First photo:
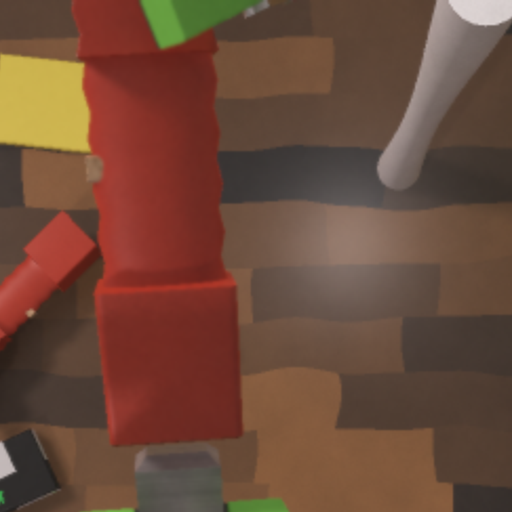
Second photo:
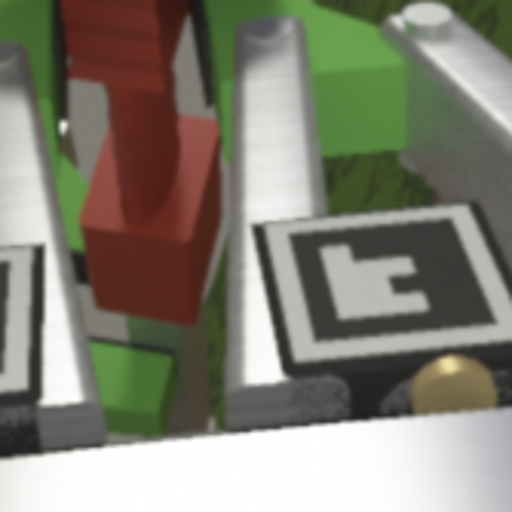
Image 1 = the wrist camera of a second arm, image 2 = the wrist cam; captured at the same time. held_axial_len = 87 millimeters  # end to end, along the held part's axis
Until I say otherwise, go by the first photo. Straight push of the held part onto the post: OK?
Yes. It's lined up and straight, so push it straight on.
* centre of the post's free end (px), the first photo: (176, 448)
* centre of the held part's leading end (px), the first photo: (176, 428)
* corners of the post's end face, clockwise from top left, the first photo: (146, 446), (205, 442), (206, 451), (146, 455)
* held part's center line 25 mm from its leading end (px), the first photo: (163, 262)
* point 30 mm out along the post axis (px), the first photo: (161, 250)
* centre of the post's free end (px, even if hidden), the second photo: (161, 270)
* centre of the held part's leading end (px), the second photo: (160, 259)
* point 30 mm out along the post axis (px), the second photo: (148, 150)
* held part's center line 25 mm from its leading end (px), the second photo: (149, 158)
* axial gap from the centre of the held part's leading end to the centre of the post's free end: 3.3 mm
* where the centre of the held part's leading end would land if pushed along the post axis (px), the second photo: (161, 271)
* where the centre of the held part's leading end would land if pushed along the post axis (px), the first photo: (177, 448)
